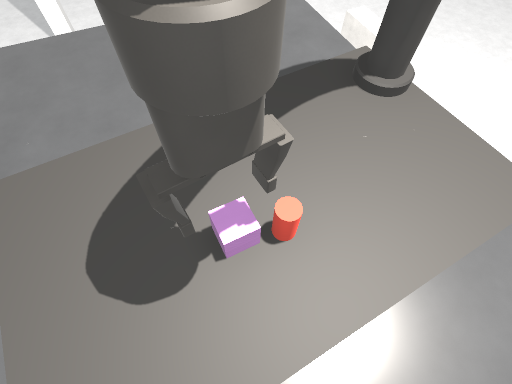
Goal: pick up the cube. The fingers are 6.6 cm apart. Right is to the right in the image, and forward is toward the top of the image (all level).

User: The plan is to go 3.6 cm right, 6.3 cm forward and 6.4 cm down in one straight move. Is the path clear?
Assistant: No
